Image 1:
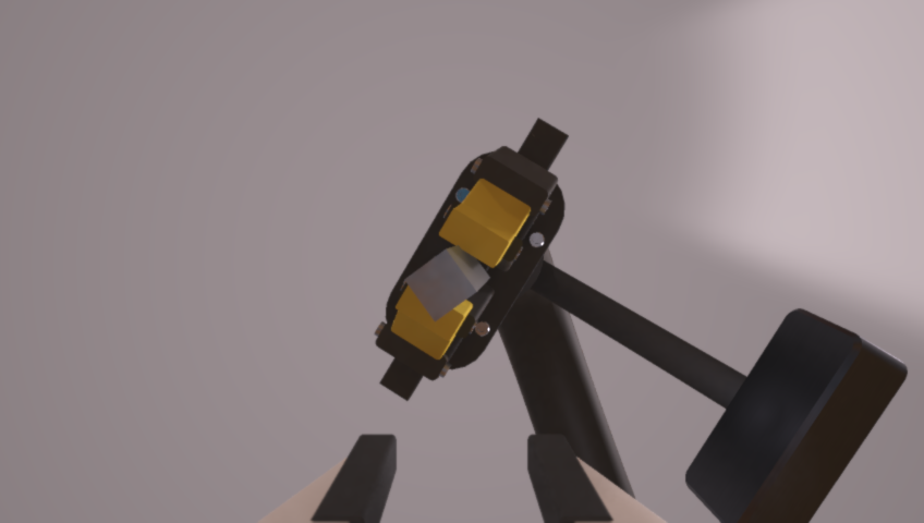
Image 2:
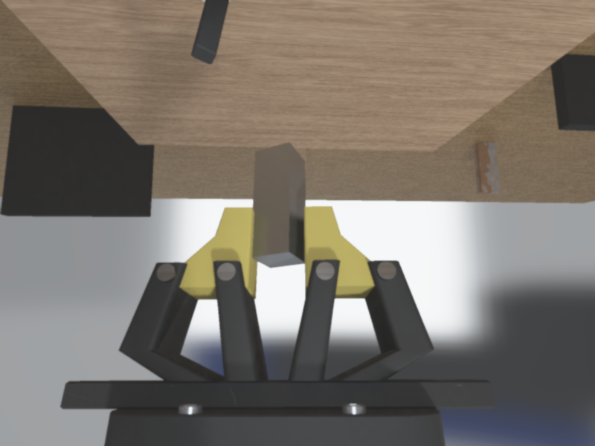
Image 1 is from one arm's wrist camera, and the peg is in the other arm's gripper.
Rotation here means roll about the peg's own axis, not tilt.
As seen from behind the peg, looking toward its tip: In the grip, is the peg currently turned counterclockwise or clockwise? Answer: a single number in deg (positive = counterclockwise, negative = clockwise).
23
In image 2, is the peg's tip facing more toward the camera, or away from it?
Away
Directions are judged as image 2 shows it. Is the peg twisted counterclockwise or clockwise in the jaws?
Counterclockwise
